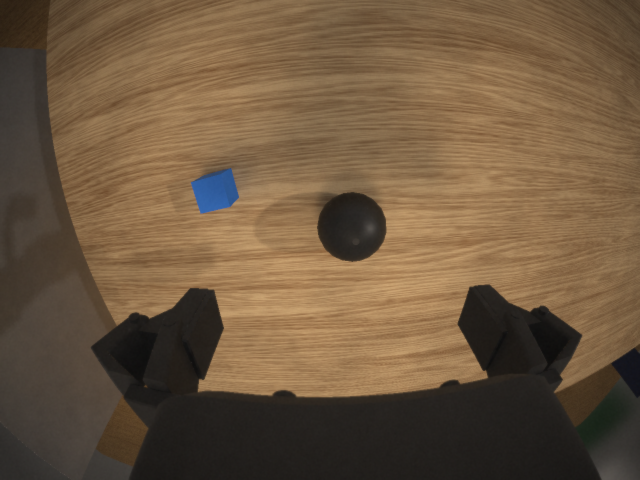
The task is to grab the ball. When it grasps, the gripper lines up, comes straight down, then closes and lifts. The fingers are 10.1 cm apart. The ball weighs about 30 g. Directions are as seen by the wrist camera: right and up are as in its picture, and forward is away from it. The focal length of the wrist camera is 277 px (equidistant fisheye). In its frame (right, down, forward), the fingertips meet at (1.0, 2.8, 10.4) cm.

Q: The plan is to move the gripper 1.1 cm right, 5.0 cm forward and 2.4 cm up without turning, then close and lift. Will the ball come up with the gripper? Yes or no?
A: No

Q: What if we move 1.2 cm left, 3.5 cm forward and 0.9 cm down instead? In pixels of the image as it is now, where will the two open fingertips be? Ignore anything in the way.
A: (222, 309) and (410, 309)

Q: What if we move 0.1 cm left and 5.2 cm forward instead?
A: (248, 288) and (420, 286)

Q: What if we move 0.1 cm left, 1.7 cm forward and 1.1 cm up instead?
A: (228, 277) and (445, 275)

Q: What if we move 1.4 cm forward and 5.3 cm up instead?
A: (229, 184) and (449, 186)
